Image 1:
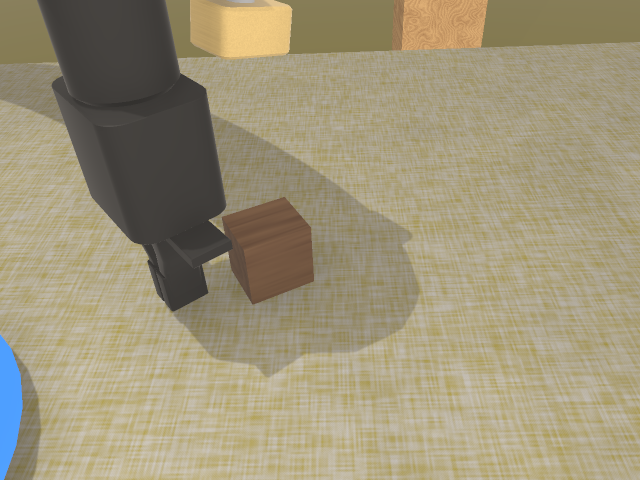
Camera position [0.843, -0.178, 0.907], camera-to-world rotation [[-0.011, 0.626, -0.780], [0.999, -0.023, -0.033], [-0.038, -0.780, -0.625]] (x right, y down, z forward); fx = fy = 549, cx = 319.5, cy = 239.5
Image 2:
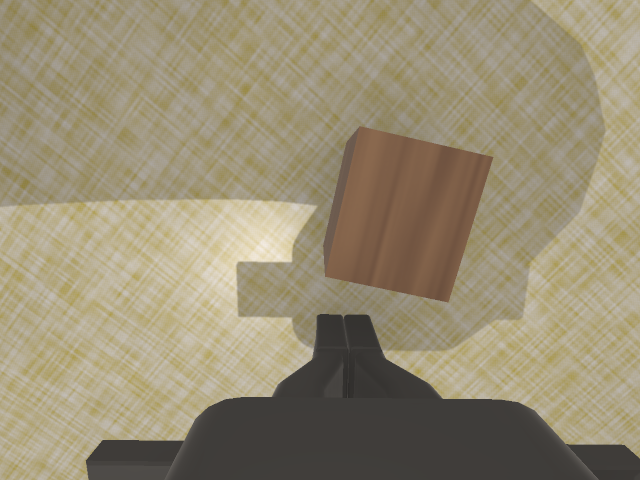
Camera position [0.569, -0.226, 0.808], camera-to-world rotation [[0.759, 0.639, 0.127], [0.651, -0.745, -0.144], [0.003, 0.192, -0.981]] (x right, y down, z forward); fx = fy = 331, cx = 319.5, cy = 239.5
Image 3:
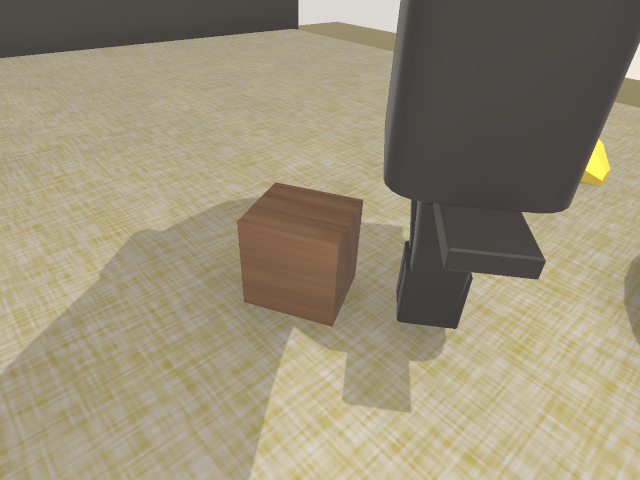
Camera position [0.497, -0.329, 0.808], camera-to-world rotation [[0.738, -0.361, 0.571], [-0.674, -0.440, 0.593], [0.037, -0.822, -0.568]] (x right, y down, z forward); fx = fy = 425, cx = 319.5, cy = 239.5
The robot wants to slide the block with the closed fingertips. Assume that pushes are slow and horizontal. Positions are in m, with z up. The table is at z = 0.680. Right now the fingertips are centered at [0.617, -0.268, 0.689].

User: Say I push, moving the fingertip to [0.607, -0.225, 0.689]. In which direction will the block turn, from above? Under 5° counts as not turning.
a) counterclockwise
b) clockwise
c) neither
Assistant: a

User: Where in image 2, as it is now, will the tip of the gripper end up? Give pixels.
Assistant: [400, 243]

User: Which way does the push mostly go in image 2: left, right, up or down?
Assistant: up

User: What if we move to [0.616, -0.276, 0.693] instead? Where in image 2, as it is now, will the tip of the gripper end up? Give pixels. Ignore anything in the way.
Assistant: [328, 358]

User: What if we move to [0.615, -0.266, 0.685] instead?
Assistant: [341, 329]
